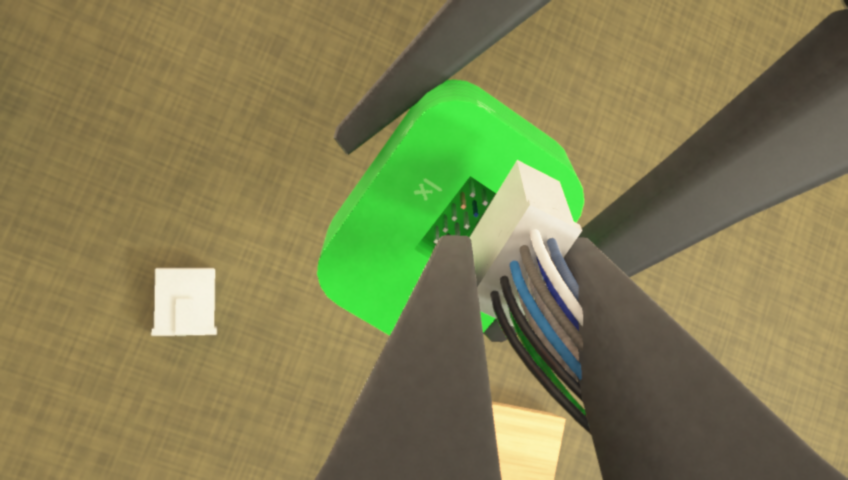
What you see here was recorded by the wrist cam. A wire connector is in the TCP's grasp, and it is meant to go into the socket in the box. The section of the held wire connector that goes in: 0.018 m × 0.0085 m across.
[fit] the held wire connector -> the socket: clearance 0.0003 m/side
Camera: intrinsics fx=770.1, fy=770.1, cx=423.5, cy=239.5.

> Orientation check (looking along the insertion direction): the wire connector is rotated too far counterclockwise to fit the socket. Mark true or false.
True
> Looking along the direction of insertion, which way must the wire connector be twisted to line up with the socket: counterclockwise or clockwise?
clockwise
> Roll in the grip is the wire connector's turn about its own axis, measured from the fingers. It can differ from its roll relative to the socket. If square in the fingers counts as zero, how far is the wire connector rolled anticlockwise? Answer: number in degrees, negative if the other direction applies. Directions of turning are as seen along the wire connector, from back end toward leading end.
-27
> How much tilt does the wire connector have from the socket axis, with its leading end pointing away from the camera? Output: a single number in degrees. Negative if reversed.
-1
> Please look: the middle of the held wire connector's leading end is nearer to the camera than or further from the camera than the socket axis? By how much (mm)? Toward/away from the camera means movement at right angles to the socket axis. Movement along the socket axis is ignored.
nearer, 5 mm
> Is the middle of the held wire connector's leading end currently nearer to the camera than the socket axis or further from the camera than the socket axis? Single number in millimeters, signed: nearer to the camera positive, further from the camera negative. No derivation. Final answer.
5
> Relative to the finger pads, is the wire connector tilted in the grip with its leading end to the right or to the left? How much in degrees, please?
right, 1°
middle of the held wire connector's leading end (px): x=511, y=212
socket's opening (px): x=460, y=225
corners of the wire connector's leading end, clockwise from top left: x=517, y=159, x=559, y=181, x=507, y=261, x=466, y=241
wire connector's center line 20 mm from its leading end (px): x=521, y=265
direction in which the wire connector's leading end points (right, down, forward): [0.02, -0.45, 0.90]
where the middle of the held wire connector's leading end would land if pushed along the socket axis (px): x=507, y=193
